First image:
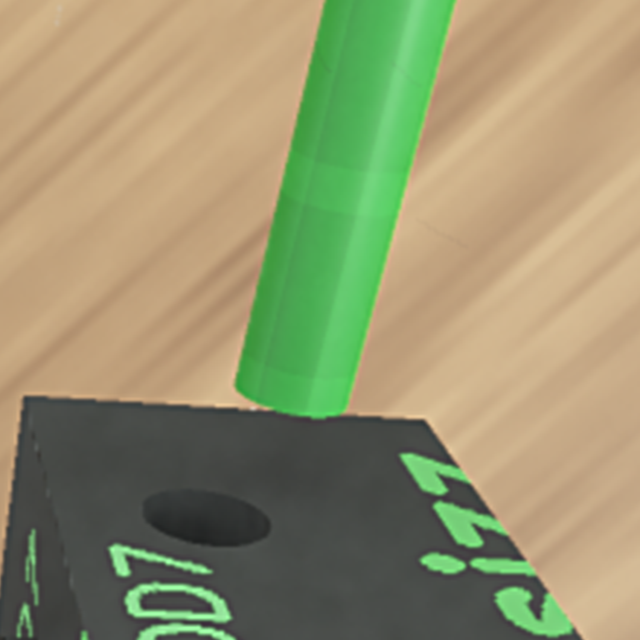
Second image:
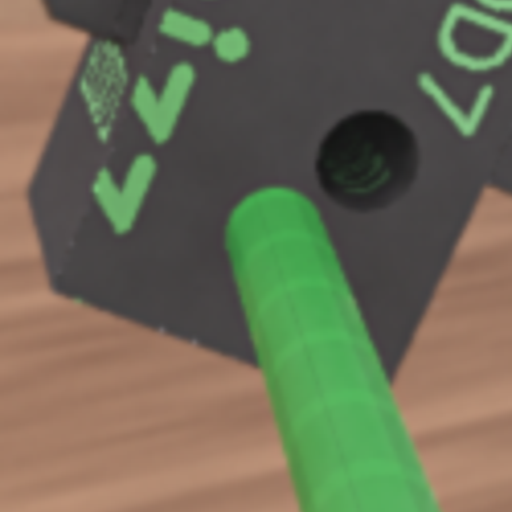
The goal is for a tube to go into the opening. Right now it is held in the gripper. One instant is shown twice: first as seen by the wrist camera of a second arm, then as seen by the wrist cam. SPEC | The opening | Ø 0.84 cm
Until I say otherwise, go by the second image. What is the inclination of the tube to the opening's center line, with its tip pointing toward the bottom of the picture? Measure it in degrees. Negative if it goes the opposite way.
0
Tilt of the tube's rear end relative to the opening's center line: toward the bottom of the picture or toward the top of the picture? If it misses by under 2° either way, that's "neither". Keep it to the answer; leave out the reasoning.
neither
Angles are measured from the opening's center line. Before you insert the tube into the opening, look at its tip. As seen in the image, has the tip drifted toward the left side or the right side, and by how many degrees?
The right side, 3 degrees
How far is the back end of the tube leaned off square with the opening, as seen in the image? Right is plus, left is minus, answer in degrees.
-3°
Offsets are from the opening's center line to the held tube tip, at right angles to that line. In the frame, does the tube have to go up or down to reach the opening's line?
It has to go up in the frame.
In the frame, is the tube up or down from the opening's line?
It's down from the line in the frame.
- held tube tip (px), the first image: (290, 394)
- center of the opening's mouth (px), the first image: (205, 517)
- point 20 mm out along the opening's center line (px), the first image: (260, 212)
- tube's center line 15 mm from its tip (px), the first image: (346, 170)
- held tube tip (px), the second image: (274, 235)
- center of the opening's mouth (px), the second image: (367, 161)
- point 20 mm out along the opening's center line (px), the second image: (415, 221)
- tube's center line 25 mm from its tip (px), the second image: (303, 321)
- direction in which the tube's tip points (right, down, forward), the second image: [0.07, -0.40, 0.91]
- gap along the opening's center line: 6 mm
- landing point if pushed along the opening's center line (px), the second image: (263, 217)
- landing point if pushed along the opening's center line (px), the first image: (274, 476)
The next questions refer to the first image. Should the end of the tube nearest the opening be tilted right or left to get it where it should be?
right
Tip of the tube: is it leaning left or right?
Left.
